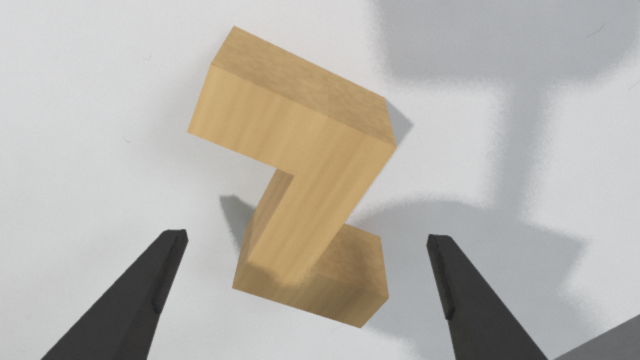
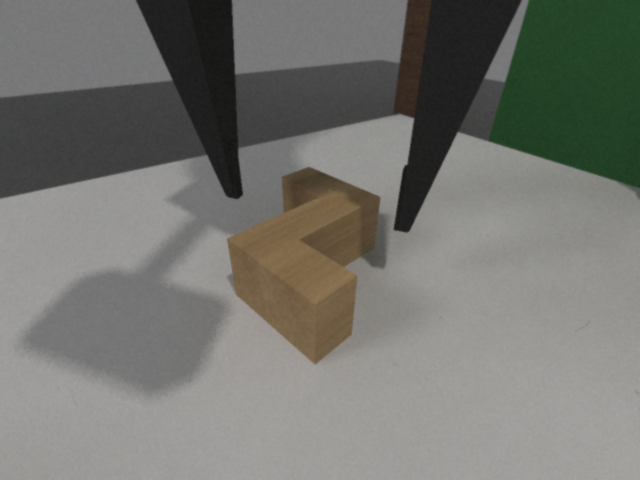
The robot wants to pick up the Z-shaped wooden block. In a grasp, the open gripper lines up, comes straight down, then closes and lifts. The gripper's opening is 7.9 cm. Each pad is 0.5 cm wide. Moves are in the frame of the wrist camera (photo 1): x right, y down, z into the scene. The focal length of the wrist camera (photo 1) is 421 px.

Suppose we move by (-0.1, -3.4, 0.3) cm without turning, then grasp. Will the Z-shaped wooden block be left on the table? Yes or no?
No
